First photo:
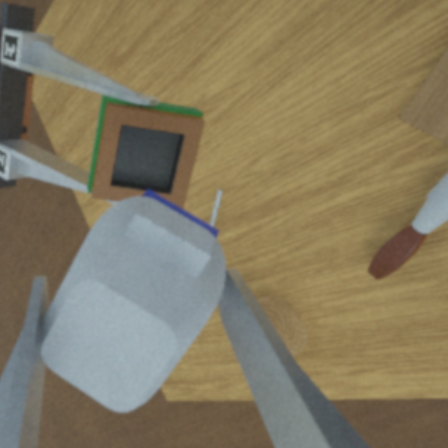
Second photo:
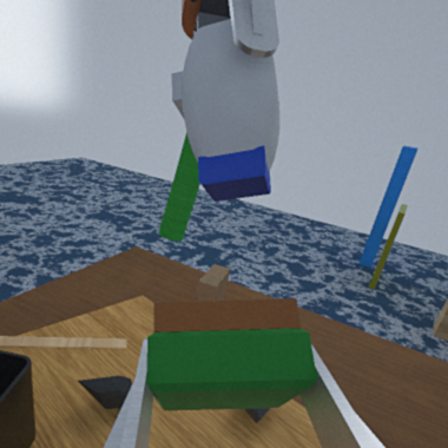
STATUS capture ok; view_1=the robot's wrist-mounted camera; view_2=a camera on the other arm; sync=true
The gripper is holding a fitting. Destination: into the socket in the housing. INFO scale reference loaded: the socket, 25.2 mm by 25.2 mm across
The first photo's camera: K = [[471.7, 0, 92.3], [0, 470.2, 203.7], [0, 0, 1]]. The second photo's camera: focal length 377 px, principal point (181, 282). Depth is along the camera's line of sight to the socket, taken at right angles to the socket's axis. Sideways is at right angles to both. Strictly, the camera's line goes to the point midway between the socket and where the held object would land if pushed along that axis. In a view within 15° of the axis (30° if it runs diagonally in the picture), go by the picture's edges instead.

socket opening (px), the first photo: (147, 160)
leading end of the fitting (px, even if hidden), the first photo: (164, 239)
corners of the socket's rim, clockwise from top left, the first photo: (122, 125), (184, 135), (170, 193), (111, 185)
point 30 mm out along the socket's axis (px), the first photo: (158, 184)
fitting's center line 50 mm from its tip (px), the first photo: (120, 320)
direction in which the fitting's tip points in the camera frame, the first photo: [0.32, -0.28, 0.90]
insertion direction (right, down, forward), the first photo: [-0.02, -0.36, 0.93]
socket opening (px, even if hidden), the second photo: (220, 324)
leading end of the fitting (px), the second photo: (237, 189)
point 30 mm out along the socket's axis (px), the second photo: (215, 244)
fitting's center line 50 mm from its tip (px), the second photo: (230, 66)
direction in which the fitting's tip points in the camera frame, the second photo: [0.04, 1.00, -0.08]
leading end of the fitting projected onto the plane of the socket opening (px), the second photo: (251, 323)
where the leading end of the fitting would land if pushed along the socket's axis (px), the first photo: (142, 183)
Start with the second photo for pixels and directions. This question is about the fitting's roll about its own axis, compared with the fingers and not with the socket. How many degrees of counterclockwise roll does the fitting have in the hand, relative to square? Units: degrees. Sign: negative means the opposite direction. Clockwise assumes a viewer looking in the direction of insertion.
-29
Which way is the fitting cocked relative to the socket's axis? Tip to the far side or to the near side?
far side
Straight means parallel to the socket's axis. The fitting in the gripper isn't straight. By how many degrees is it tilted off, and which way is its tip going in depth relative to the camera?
21°, tip away from the camera
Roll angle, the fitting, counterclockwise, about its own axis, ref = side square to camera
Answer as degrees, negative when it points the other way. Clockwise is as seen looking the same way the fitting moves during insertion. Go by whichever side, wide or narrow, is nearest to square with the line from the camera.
-8
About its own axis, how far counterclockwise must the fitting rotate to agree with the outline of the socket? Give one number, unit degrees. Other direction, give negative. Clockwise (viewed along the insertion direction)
17
